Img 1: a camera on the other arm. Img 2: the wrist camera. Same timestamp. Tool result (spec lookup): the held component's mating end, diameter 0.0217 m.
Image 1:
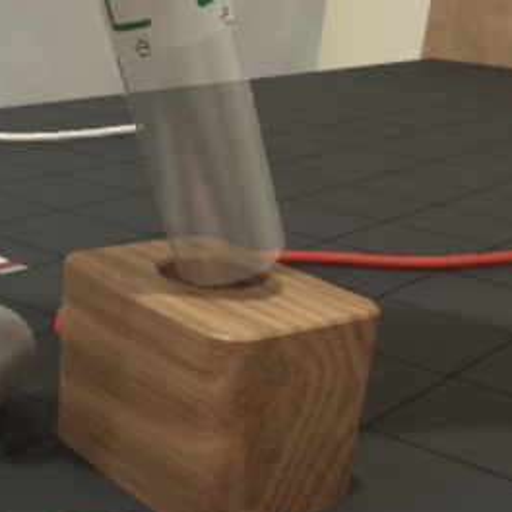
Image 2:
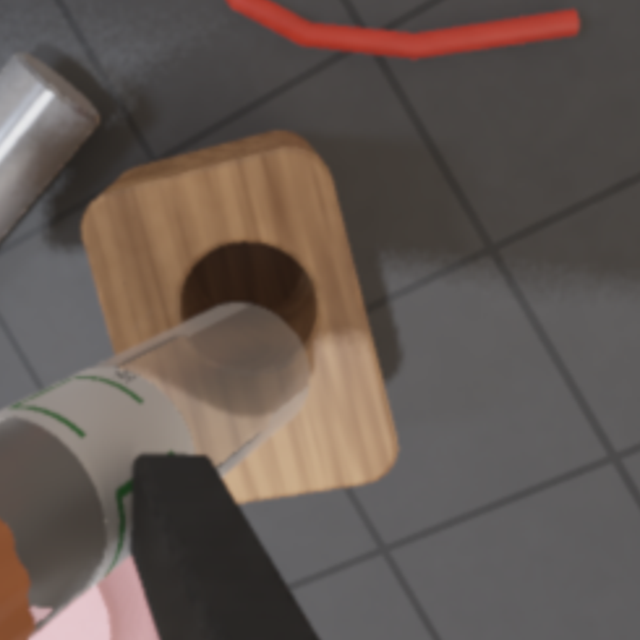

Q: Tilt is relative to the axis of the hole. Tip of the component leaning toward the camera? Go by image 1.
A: No
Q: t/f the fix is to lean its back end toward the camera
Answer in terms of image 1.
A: false
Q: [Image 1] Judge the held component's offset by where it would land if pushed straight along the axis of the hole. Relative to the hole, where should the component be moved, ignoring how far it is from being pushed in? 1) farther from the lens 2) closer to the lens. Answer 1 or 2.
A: 1
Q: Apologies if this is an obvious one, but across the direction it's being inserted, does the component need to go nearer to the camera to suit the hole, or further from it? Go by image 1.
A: further
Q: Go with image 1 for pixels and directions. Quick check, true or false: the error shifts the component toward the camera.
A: True
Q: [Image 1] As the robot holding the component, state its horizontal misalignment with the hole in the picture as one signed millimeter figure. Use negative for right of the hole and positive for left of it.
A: -3.9 mm
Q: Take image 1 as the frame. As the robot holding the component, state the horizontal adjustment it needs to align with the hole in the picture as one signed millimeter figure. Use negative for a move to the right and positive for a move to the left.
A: +3.9 mm
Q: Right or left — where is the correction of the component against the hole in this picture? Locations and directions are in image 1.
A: Left
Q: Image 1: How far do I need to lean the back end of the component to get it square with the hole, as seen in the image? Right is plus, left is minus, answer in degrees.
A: 19°
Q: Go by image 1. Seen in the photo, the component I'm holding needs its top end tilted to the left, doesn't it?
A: No
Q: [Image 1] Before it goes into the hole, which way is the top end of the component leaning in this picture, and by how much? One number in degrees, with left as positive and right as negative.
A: 19°
